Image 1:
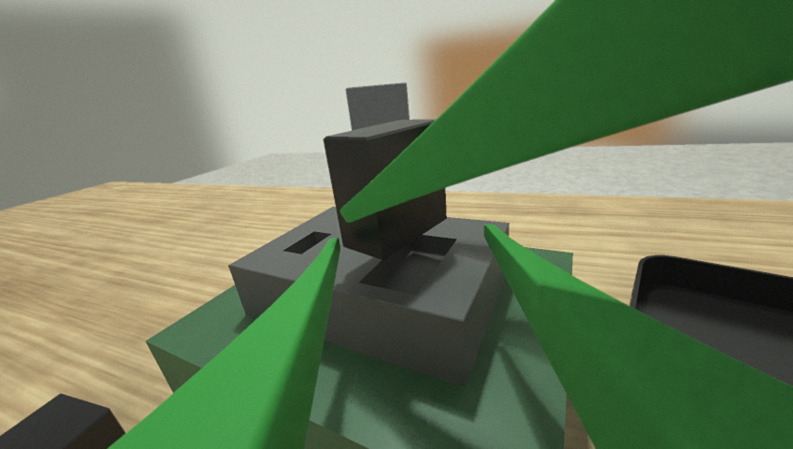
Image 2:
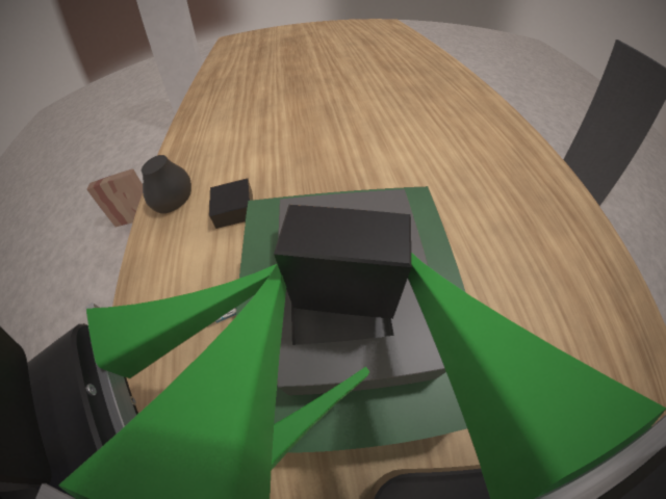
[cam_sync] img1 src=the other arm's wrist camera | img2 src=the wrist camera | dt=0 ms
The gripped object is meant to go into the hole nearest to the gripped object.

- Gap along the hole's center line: 0.89 cm
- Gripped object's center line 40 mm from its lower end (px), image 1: [386, 129]
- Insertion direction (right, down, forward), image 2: [0.03, 0.57, 0.82]
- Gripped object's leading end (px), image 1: [398, 233]
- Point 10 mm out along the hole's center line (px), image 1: [410, 235]
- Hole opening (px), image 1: [412, 258]
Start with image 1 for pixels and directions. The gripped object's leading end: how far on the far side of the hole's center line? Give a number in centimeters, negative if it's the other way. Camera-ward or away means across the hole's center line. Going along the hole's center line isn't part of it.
0.56
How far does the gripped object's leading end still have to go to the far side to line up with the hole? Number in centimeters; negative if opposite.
-0.56
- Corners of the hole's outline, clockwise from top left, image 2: [291, 296], [385, 288], [394, 335], [292, 345]
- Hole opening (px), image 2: [340, 316]
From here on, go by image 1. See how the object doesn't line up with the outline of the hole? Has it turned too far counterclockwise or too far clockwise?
clockwise
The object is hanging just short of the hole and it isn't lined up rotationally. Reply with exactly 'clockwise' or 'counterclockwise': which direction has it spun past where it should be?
clockwise
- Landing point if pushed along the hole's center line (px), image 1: [400, 253]
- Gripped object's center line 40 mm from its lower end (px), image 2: [345, 232]
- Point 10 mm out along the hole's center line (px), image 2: [340, 306]
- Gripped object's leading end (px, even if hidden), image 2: [345, 292]
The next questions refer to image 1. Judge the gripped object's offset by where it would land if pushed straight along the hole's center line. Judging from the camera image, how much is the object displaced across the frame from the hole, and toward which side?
4.6 mm toward the left
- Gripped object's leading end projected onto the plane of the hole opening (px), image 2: [345, 301]
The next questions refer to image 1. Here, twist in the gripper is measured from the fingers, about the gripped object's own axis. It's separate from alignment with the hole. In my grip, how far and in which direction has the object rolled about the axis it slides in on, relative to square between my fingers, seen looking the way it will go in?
12.6° clockwise
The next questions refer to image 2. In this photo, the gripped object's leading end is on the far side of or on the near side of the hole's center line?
Far side
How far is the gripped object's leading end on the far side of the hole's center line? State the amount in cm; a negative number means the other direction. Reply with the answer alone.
0.69
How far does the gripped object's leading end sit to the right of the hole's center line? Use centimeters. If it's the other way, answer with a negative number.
0.22
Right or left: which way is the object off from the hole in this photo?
It's off to the right.
